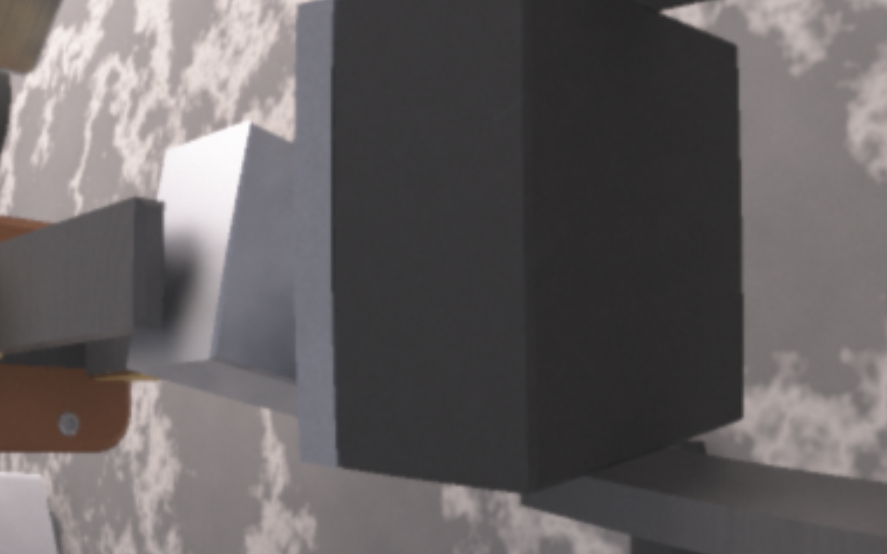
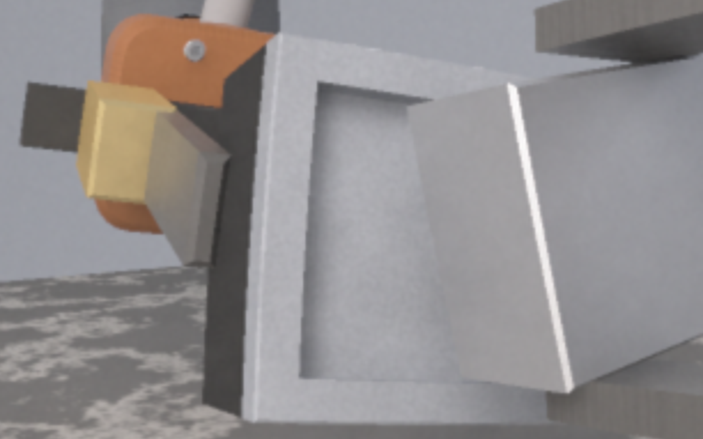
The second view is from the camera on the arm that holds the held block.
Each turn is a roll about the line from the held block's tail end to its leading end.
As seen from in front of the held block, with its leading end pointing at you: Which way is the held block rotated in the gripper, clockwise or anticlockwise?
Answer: clockwise
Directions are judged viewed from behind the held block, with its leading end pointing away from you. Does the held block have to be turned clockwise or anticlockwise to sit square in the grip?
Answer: clockwise
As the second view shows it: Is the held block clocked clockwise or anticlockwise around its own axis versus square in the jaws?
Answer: anticlockwise
